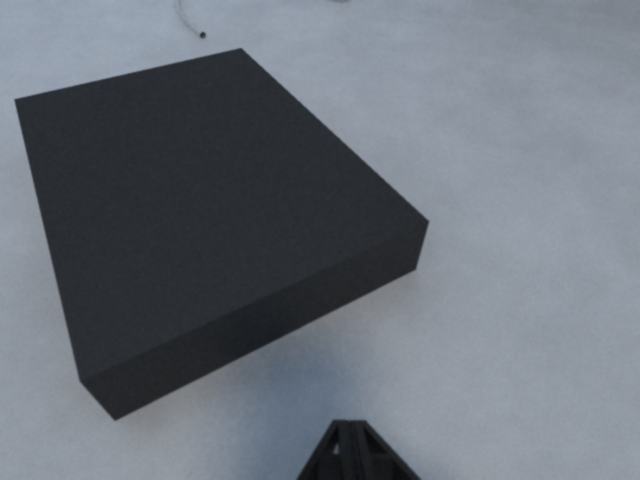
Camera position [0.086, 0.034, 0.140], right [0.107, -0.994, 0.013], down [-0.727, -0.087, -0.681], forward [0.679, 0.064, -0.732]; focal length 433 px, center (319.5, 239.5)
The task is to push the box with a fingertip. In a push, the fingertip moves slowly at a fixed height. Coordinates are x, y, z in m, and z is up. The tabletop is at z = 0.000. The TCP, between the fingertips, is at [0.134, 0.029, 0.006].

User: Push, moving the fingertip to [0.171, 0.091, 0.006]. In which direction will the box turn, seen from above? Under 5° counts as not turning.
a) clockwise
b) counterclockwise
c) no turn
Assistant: a

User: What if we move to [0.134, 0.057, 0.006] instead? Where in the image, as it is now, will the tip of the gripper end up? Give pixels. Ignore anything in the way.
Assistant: [255, 417]
